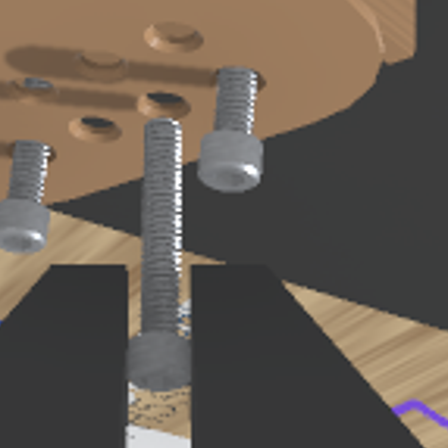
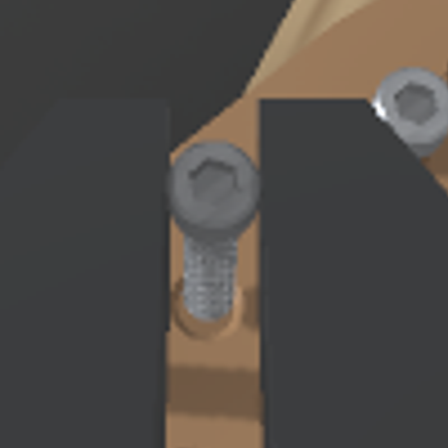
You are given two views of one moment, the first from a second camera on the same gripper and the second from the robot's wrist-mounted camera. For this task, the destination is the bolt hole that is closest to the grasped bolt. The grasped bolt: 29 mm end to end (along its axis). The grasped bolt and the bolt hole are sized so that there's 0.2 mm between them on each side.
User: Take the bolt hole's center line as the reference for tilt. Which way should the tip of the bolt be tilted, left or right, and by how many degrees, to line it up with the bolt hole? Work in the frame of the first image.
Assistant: Right, 4.5 degrees
